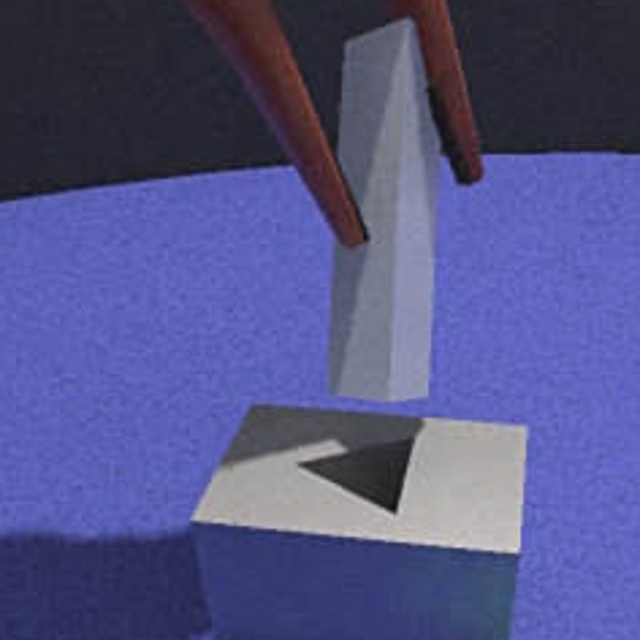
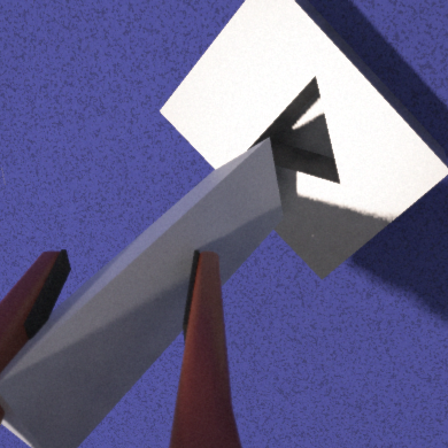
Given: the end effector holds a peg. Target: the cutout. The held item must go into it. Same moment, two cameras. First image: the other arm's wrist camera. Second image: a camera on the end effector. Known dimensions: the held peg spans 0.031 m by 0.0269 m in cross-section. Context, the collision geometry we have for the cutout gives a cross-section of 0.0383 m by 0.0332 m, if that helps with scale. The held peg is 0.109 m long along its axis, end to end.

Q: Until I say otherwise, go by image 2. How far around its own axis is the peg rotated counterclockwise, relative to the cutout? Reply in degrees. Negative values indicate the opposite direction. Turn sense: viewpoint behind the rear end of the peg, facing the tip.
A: -14
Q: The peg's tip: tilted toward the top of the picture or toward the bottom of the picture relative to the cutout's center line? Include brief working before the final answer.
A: Tip at (254,176)
50 mm back along its center line: (165,262)
If it were straight, that would be at (203,210)
The difference has a component of 61.7 px toward the bottom of the picture
At about 3.47 px/mm, that's 61.7 / 3.47 = 17.8 mm
Its rear end leans asin(17.8 / 50) = 21° that way, so its tip points toward the top of the picture
Answer: Up
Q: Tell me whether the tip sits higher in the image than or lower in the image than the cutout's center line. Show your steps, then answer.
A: Tip at (254,176), cutout at (298,139)
Gap along the axis ≈ 15.0 mm
Pushed straight in, it lands at (265,169)
Its miss has a component of 31.0 px toward the bottom of the picture
Scale that way ≈ 2.81 px/mm
Offset = 31.0 / 2.81 = 11.0 mm
Answer: Lower
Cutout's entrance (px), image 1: (368,470)
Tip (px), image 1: (381,397)
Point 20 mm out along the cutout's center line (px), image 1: (367,411)
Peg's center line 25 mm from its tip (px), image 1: (384,312)
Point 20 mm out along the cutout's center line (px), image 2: (286,146)
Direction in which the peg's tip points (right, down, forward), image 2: [0.53, -0.62, 0.58]
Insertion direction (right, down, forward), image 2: [0.28, -0.37, 0.89]
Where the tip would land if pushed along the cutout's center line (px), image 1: (381,439)
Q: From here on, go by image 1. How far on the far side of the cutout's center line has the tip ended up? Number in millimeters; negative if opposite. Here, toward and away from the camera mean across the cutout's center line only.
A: 15.8
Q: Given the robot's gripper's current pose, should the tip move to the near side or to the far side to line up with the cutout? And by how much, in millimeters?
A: 15.8 mm to the near side
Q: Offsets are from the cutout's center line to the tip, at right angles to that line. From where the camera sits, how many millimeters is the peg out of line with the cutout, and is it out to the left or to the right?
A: 4.0 mm, to the right
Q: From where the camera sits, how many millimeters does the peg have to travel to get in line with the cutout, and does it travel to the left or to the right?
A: 4.0 mm, to the left
